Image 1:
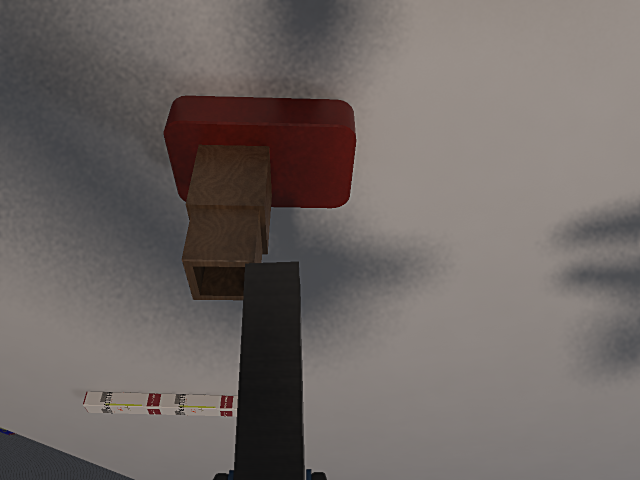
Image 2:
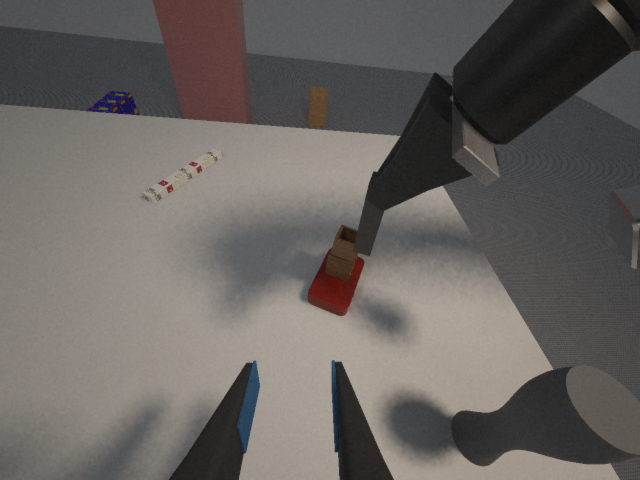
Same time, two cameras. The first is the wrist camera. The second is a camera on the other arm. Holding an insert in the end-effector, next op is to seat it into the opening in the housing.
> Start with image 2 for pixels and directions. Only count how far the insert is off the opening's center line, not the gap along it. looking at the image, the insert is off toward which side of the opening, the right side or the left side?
the right side
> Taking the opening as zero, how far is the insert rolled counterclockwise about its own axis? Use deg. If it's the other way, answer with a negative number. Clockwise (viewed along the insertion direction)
2.3
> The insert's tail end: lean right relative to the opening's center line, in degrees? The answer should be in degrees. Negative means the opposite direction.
-2.6
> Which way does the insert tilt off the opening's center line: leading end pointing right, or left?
Right
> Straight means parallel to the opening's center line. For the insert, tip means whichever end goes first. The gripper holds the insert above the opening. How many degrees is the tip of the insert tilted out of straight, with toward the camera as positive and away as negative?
-1.8°
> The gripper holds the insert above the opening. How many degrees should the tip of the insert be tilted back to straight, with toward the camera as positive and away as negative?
+1.8°
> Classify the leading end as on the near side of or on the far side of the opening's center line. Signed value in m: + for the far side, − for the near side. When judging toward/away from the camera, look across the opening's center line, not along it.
-0.0203
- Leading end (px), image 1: [274, 277]
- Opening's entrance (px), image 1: [222, 281]
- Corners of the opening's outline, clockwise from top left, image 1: [192, 266], [245, 267], [249, 296], [200, 295]
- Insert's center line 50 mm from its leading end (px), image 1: [271, 443]
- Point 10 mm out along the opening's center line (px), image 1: [218, 306]
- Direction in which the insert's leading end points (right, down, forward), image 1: [-0.04, -0.80, 0.60]
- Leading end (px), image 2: [363, 247]
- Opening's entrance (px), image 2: [349, 235]
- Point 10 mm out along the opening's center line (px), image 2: [351, 228]
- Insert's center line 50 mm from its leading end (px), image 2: [374, 207]
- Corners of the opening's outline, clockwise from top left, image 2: [343, 226], [359, 232], [354, 244], [338, 238]
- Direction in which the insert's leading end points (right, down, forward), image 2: [-0.06, 0.66, 0.75]
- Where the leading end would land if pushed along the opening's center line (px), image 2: [360, 254]
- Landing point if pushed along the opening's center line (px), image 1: [275, 251]
